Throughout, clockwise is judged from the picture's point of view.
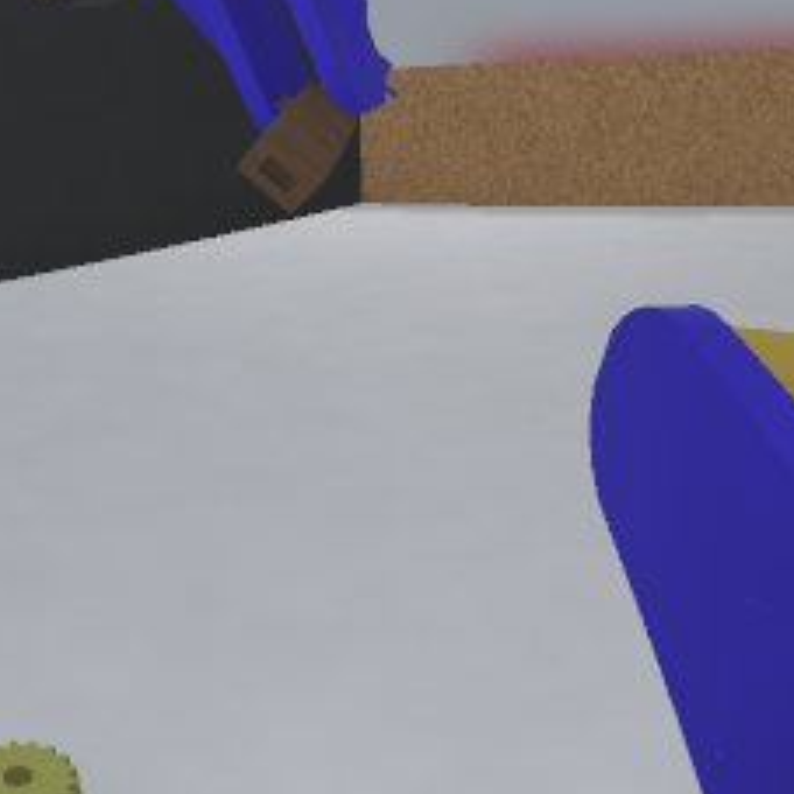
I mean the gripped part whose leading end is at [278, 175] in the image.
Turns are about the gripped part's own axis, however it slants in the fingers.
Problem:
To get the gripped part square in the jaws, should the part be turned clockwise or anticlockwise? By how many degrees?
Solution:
Clockwise, 22°
